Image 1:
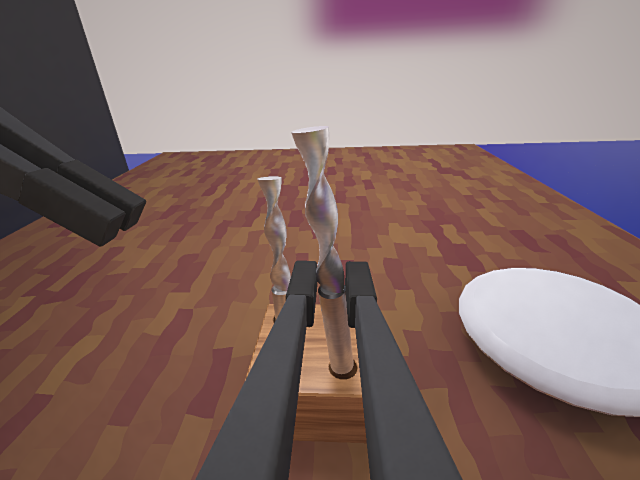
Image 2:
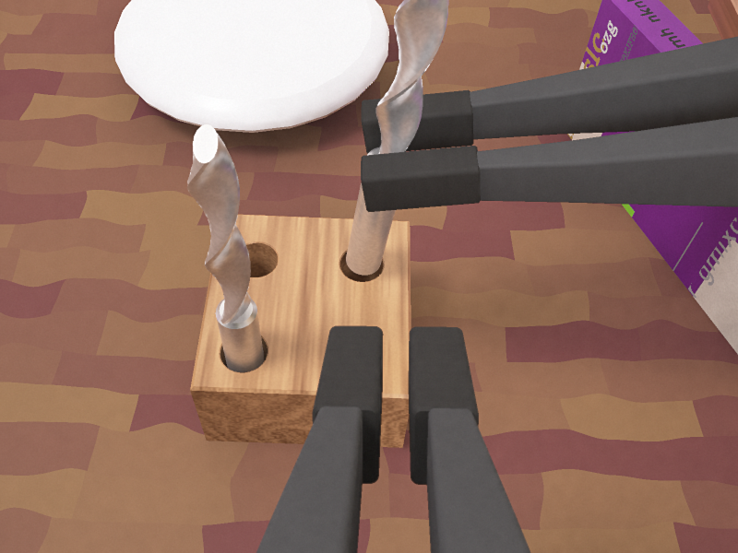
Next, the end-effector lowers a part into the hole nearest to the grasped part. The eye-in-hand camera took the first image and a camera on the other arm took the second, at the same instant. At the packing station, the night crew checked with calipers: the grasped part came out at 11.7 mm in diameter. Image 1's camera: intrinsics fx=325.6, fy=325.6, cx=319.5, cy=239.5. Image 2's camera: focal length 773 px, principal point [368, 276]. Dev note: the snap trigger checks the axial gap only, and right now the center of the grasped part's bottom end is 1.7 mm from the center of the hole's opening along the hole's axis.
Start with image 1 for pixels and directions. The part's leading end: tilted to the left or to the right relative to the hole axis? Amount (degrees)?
right, 5°
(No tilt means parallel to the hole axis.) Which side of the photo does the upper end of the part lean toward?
The left.
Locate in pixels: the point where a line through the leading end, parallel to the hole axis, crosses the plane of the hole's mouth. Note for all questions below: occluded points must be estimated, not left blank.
[342, 367]
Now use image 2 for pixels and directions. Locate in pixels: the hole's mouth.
[361, 263]
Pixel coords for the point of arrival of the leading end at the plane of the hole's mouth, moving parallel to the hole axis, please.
[362, 264]
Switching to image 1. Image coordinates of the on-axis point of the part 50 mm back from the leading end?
[332, 292]
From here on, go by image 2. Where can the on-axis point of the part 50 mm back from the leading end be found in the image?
[385, 167]
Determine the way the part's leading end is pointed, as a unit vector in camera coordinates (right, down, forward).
[-0.13, 0.51, 0.85]
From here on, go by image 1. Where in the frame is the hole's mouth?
[343, 367]
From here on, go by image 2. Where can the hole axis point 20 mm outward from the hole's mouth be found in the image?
[363, 225]
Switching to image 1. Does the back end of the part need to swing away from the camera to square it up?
Yes
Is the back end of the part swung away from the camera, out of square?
No
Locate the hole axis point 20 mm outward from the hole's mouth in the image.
[343, 338]
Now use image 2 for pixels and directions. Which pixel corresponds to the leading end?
[363, 261]
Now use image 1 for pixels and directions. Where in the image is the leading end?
[342, 365]
